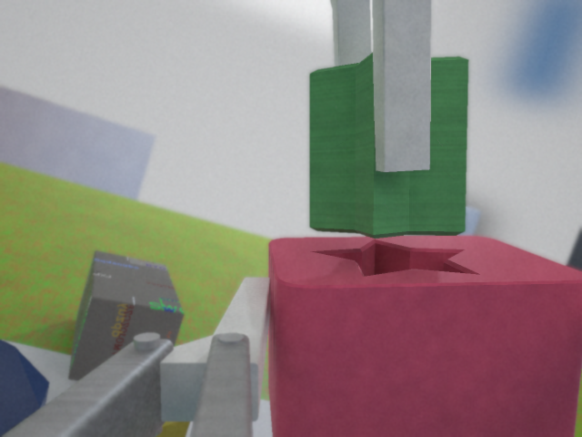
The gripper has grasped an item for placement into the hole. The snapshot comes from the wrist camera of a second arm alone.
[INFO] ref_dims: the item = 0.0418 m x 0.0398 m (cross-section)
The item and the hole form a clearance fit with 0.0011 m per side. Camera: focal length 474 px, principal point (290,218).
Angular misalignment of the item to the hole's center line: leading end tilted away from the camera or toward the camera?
toward
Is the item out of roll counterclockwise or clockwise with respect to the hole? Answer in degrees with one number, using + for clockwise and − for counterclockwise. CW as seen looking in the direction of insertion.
-11
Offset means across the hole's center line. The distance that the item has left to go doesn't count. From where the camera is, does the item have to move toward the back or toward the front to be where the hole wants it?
back
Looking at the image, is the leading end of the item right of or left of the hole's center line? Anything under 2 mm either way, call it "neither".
left
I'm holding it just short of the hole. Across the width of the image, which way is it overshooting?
To the left.
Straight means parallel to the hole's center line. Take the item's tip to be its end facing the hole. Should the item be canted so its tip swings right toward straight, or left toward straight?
Left
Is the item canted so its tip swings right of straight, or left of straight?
Right
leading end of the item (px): (386,231)
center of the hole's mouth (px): (396,256)
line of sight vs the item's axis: 85 degrees
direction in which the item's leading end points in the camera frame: [0.00, 1.00, 0.07]
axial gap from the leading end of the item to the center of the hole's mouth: 8.2 mm
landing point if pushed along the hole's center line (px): (385,259)
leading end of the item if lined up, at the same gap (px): (398,229)
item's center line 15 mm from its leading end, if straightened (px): (388,178)
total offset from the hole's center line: 5.9 mm
